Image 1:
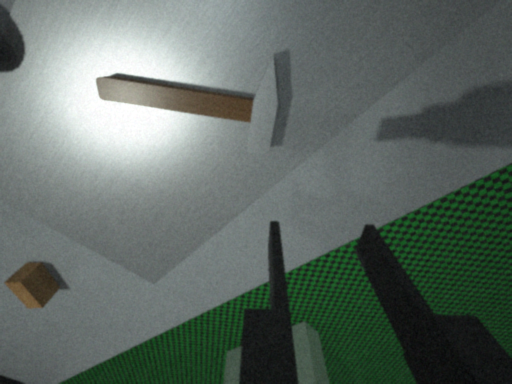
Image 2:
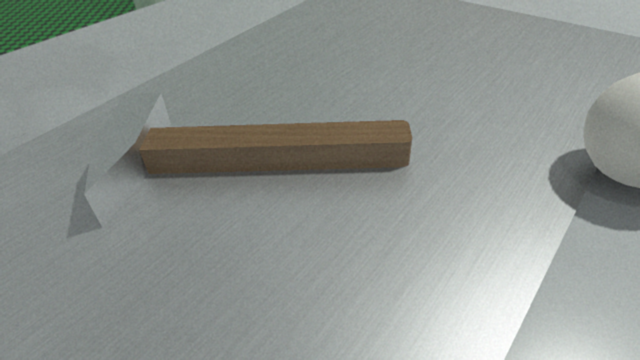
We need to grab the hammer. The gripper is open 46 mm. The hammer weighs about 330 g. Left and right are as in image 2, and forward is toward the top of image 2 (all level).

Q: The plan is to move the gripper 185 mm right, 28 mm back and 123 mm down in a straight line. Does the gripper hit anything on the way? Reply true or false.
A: false
